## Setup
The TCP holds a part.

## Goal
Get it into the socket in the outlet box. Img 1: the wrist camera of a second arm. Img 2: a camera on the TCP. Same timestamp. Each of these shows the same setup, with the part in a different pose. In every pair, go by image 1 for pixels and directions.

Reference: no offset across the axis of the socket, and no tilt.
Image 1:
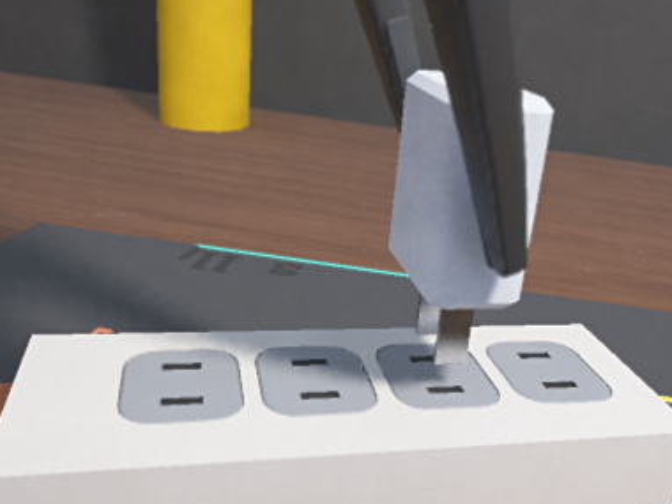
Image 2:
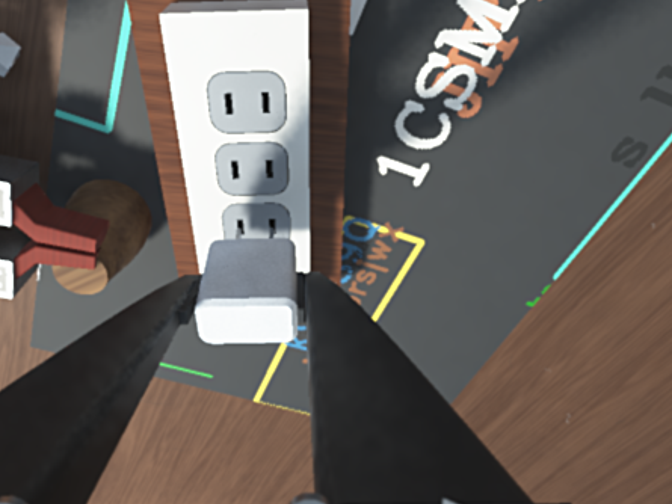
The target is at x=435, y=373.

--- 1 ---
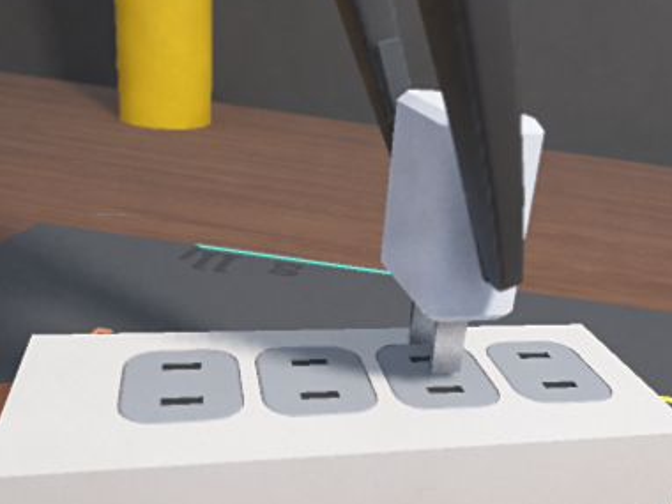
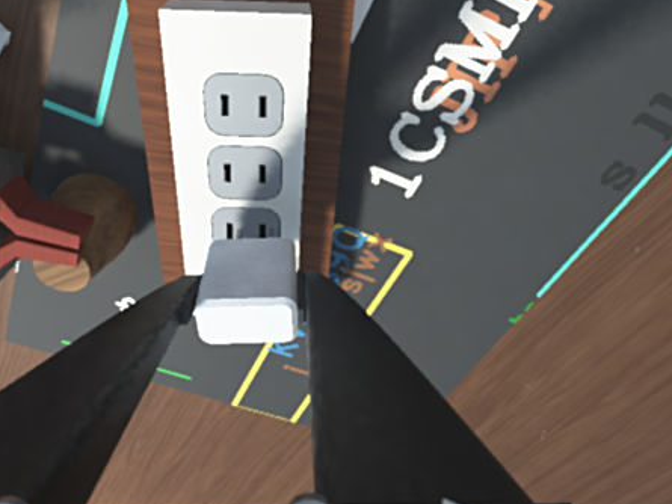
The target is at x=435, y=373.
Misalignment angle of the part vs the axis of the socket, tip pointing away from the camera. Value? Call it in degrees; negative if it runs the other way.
0
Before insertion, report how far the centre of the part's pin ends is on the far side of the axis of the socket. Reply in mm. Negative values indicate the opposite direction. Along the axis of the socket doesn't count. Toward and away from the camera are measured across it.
4
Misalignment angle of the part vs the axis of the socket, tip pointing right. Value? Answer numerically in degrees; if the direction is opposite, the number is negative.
0

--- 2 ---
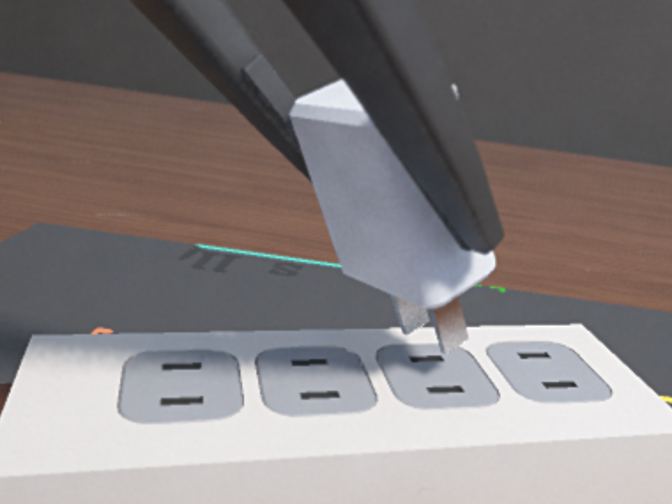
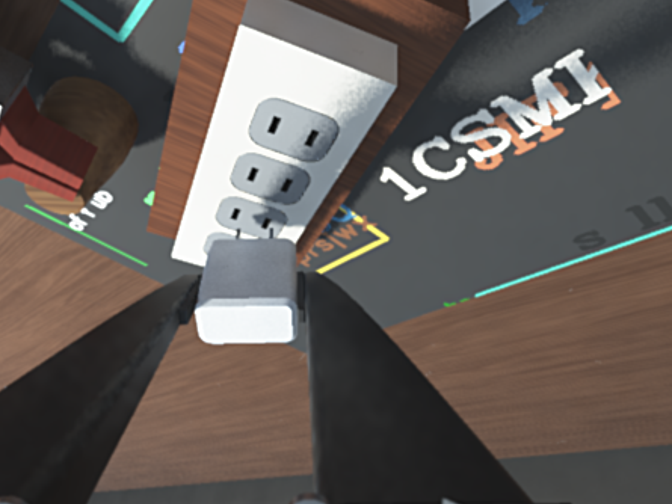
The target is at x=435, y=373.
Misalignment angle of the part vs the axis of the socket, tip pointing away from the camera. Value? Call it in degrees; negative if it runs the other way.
9
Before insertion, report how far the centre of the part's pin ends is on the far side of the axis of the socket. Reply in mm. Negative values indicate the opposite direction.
3
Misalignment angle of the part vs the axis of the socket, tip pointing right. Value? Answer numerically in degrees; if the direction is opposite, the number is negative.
20

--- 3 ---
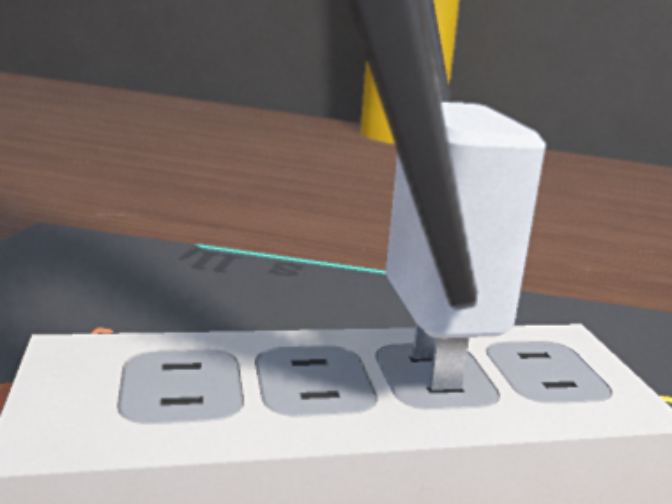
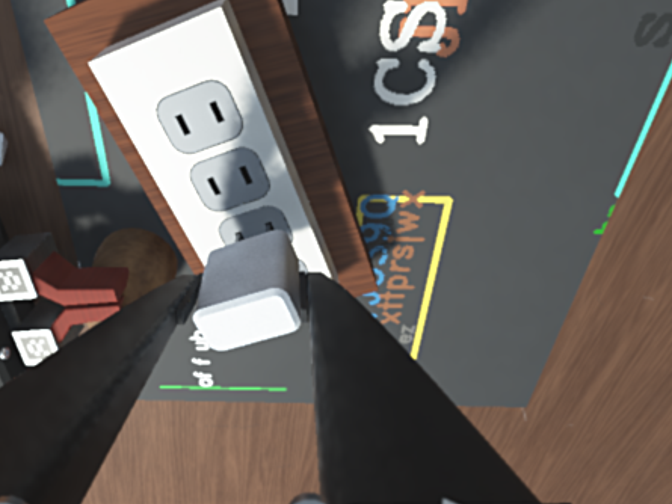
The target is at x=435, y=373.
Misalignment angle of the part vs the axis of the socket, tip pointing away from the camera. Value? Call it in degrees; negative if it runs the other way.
0
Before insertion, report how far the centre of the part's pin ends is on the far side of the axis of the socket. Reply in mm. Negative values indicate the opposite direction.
0
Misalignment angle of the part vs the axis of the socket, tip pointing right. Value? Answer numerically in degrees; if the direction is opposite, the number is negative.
0

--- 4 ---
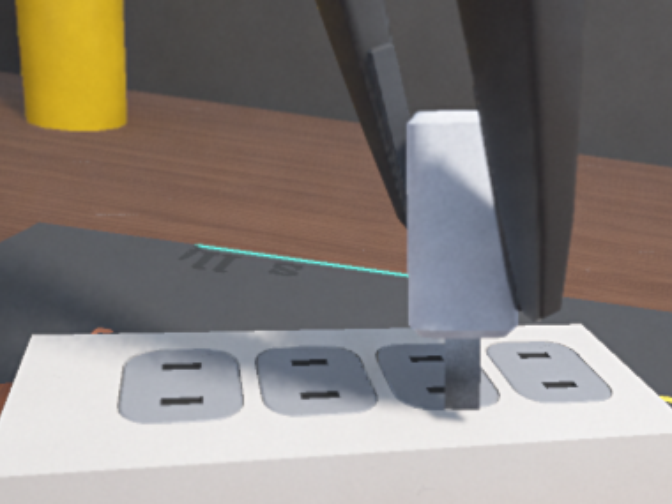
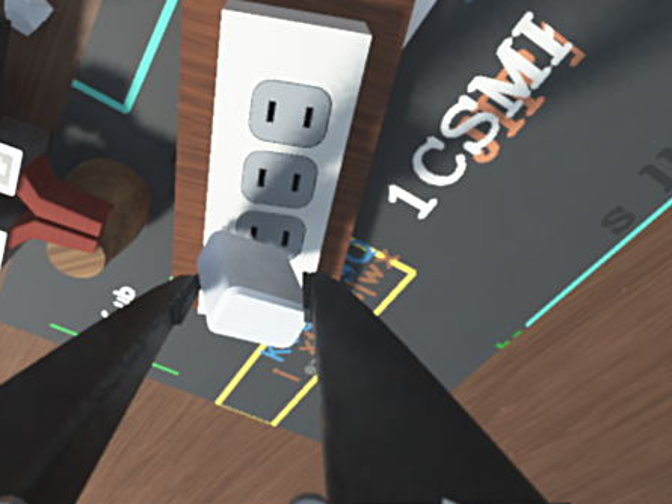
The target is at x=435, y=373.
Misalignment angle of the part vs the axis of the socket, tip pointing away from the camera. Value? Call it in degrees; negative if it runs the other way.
-12
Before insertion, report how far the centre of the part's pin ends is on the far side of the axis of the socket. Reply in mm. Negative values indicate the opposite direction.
-12
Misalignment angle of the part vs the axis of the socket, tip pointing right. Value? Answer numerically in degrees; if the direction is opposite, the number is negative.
8
